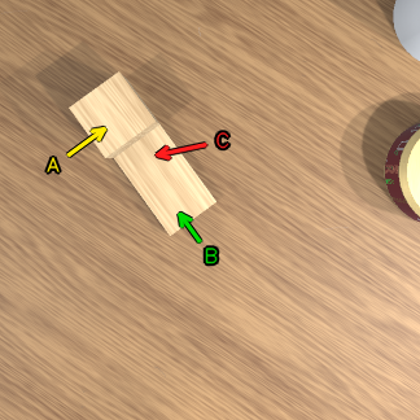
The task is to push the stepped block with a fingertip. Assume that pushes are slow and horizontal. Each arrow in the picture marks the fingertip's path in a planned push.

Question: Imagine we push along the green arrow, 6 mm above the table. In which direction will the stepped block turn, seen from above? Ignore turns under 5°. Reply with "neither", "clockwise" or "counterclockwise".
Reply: neither
